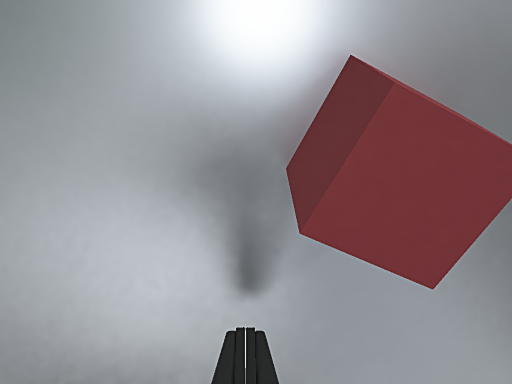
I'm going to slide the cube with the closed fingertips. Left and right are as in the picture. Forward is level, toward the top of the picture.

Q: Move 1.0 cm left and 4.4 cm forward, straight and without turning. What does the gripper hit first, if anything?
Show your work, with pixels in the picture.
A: Path of the gripper's tip: [245, 347] to [190, 184]
Height above the table: 1.3 cm to 1.3 cm
Nothing is in the way.
Answer: Nothing

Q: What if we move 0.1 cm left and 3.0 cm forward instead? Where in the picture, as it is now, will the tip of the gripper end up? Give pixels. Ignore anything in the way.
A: [240, 243]
